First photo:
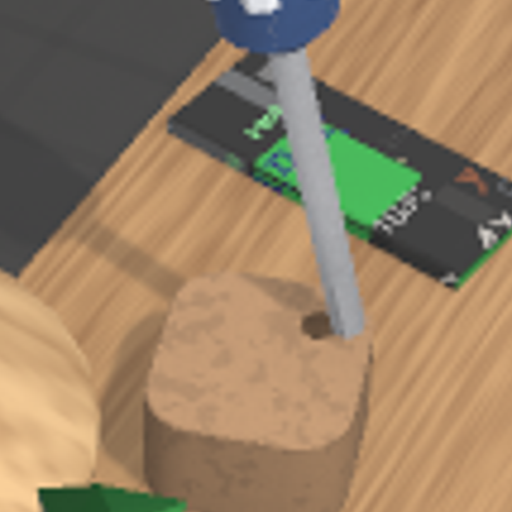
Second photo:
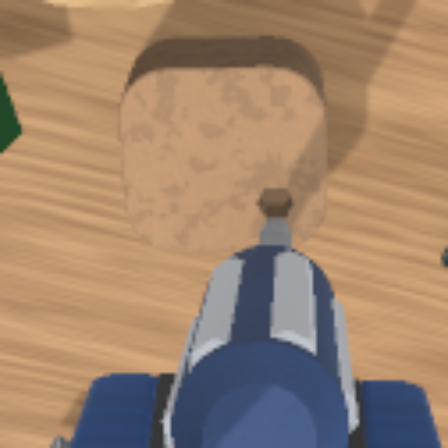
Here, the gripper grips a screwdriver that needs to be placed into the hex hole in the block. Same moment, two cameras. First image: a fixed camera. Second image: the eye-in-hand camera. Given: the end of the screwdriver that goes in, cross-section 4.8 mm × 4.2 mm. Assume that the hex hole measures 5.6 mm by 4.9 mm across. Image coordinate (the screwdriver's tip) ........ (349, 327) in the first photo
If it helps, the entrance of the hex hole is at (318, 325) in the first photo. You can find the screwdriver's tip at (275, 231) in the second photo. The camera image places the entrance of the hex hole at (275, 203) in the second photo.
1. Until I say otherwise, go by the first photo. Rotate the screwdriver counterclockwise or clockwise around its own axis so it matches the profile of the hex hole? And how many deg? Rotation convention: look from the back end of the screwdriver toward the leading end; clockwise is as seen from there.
Hard to tell from this view: somewhere between 5° clockwise and 23° counterclockwise. A closer look or another angle would help.

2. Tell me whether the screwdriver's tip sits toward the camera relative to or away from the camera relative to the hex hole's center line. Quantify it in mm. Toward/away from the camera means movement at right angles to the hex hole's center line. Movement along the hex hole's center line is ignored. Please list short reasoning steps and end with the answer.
The first photo: leading end at (349, 327), hex hole at (318, 325)
The second photo: leading end at (275, 231), hex hole at (275, 203)
Let g be the gap along the axis, d the offset away from the first photo's camera, and s the offset to the right in the first photo
s ≈ 4.4 mm
In the first photo it looks -0.1 mm out along the axis: 0.69 g + 0.72 d - 0.01 s = -0.1
In the second photo it looks 0.1 mm across the axis (right is positive): 0.98 d + 0.18 s = 0.1
Solving: g = 0.7 mm, d = -0.7 mm
Answer: toward, 0.7 mm

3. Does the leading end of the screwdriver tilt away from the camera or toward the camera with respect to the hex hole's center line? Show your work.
If it were straight, the screwdriver would be seen about 44° from end-on
It's seen about 46° from end-on
Its back end leans 46 - 44 = 2° away from the camera, so its leading end points toward the camera
Answer: toward

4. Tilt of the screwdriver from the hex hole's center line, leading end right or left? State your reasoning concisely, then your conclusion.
Leading end at (349, 327)
50 mm back along its center line: (287, 55)
If it were straight, that would be at (368, 60)
The difference has a component of 80.6 px left
At about 7.73 px/mm, that's 80.6 / 7.73 = 10.4 mm
Its back end leans asin(10.4 / 50) = 12° that way, so its leading end points right
Answer: right
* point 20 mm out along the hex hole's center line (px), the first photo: (324, 224)
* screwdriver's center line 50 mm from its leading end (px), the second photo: (270, 298)
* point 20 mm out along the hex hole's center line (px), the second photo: (274, 252)
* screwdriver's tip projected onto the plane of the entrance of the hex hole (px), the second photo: (275, 230)
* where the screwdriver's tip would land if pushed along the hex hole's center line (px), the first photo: (349, 330)

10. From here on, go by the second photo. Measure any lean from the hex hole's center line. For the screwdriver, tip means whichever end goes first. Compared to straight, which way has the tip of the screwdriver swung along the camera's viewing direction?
Away from the camera

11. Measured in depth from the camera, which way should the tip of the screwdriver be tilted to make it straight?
Toward the camera
